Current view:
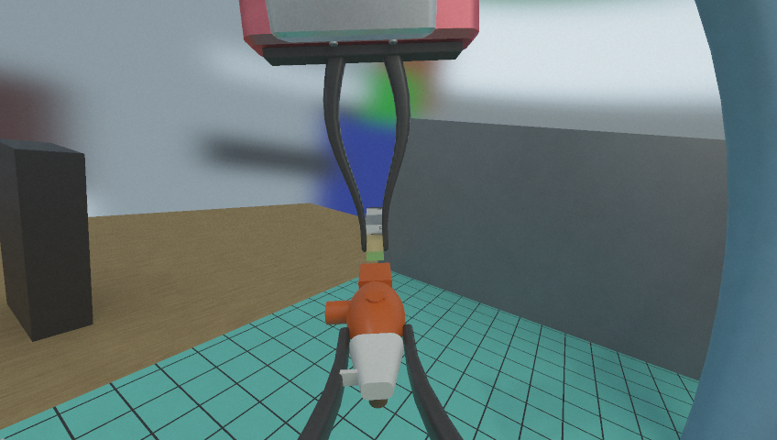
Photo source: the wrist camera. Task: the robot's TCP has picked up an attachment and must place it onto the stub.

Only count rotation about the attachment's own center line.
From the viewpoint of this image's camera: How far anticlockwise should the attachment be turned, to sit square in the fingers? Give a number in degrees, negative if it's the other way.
0.0
